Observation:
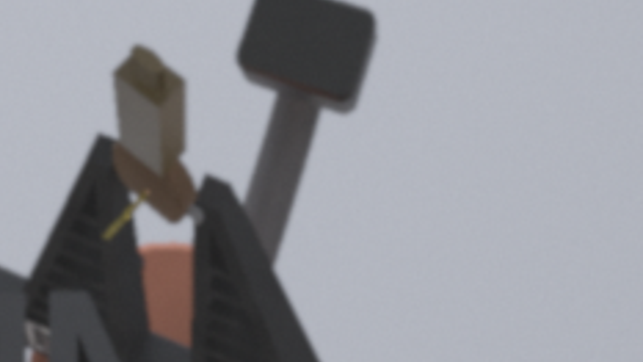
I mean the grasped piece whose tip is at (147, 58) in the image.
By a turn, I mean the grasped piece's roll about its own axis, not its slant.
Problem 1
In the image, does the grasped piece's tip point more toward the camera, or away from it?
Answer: toward
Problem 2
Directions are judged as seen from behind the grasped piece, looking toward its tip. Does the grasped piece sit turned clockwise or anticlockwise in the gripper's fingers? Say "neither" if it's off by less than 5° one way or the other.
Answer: anticlockwise
